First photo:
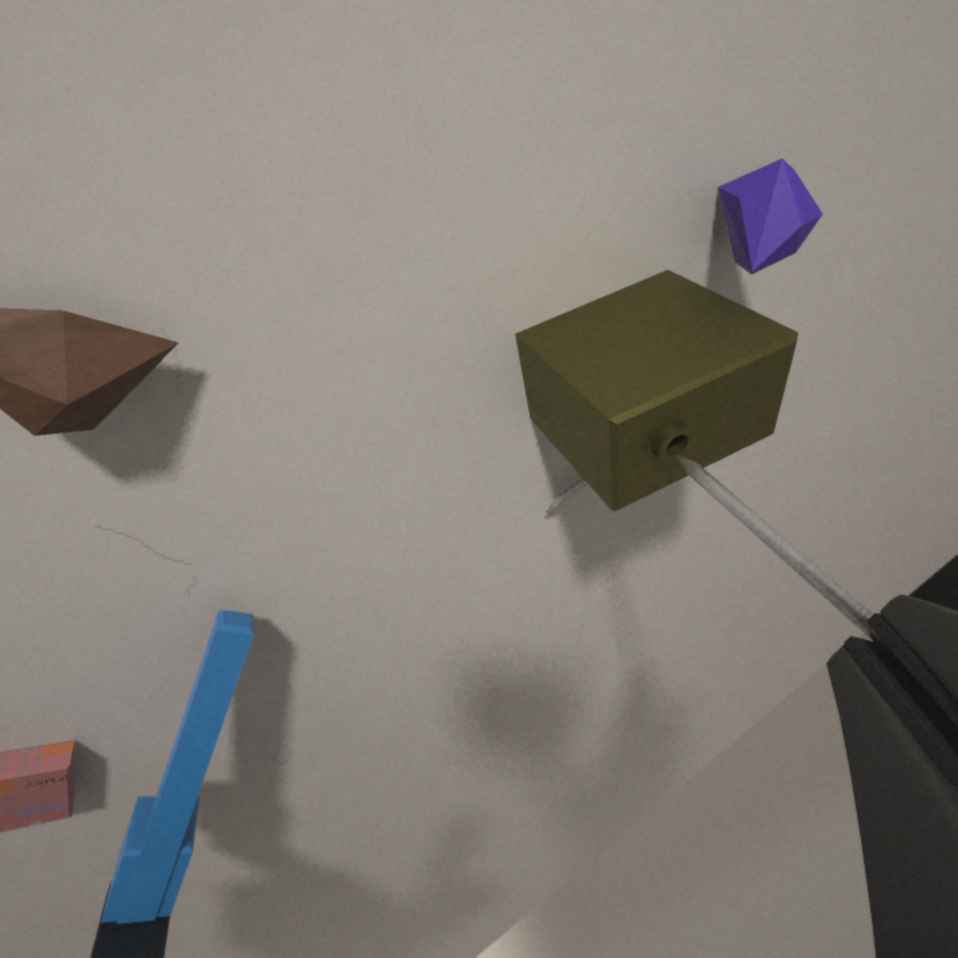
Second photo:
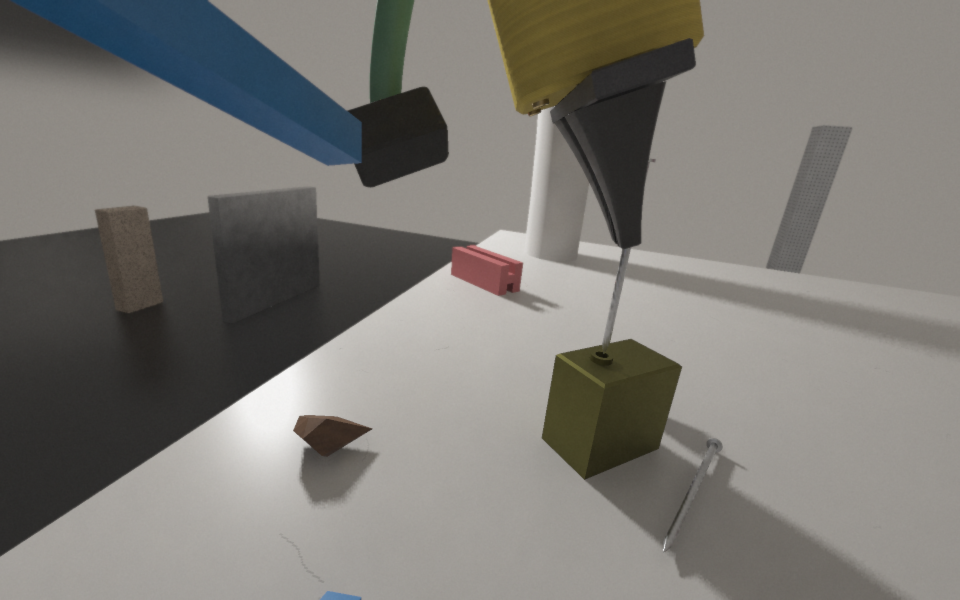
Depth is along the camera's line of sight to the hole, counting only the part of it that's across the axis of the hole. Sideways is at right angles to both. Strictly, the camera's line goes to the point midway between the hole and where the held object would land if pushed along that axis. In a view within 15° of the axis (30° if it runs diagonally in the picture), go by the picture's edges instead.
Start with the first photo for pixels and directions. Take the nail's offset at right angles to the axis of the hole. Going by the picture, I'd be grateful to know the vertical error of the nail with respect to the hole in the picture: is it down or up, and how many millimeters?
Down, 1.5 mm
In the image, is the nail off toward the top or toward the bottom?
Bottom
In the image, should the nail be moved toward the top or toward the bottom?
Top
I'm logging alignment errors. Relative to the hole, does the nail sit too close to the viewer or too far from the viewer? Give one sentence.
It sits too far from the viewer.
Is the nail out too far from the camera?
Yes
